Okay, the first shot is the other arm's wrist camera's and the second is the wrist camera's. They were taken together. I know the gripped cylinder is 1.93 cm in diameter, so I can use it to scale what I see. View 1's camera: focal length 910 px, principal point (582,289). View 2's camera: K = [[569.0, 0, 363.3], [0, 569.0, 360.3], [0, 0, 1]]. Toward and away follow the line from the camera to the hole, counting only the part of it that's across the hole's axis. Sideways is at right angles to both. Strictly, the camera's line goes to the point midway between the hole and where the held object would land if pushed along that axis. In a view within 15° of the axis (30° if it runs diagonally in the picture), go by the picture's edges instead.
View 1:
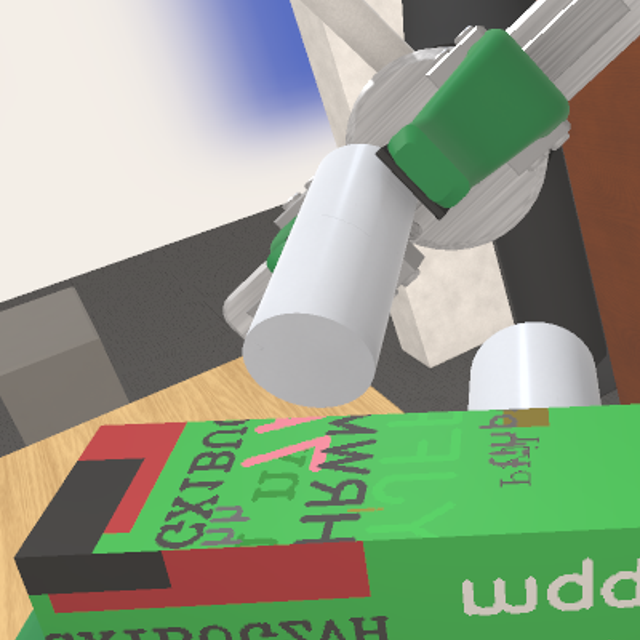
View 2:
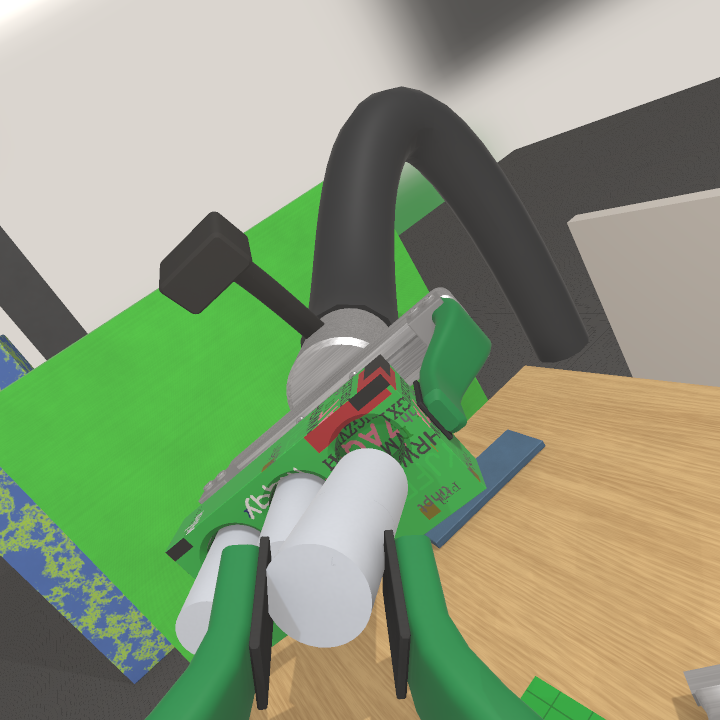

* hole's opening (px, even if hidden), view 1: (302,534)
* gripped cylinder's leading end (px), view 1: (309,362)
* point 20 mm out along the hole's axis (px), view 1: (330,433)
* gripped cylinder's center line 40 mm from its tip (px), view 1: (359,211)
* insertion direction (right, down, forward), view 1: [0.07, 0.47, -0.88]
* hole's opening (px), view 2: (369,452)
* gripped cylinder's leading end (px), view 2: (369,485)
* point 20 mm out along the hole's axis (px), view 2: (368,485)
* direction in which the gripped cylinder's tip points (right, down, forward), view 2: [0.20, -0.19, 0.96]
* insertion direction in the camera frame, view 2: [0.03, -0.29, 0.96]
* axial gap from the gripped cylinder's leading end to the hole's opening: 31.5 mm
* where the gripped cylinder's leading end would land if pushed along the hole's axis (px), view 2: (371,433)
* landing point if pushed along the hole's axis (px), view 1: (257,506)
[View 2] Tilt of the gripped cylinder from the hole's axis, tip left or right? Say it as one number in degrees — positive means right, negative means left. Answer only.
10
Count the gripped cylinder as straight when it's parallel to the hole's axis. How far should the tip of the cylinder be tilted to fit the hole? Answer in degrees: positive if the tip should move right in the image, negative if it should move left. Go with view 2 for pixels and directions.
-10°
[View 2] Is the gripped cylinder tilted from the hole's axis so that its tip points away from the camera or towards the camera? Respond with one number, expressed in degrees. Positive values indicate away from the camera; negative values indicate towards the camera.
5
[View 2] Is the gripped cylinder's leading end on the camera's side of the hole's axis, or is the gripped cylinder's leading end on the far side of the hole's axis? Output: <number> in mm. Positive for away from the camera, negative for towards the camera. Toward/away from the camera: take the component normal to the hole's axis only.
-6.4
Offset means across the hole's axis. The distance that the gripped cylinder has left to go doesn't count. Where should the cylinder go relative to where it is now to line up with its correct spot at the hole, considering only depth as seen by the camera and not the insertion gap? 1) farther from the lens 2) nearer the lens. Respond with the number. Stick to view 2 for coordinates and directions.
1
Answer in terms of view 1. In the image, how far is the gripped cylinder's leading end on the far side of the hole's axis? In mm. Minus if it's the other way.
-2.5
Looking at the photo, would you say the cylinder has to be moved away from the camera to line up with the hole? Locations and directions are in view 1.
Yes
